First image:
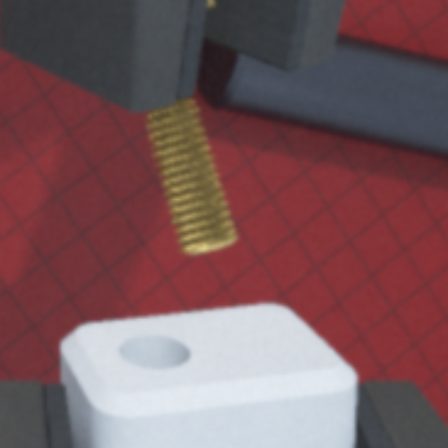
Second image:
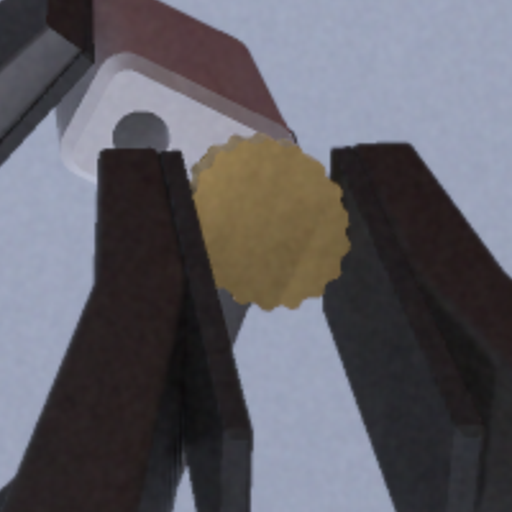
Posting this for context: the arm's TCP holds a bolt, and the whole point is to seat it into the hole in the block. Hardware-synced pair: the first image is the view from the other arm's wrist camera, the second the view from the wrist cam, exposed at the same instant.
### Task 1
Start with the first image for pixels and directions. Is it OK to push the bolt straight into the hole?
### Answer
Not yet. Tilt the bolt's tail end 16° right and 13° towards the camera, pivoting on its tip. Shift the bolt 5 mm left and 6 mm towards the camera. Then push it straight in.
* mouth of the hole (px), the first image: (154, 351)
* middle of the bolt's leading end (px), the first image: (209, 245)
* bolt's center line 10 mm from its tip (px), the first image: (180, 147)
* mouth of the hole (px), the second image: (141, 138)
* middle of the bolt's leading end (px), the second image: (221, 175)
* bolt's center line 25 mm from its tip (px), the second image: (262, 217)
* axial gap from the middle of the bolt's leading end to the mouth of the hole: 9 mm
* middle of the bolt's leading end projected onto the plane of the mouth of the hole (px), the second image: (207, 137)
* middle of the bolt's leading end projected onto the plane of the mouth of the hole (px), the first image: (208, 326)
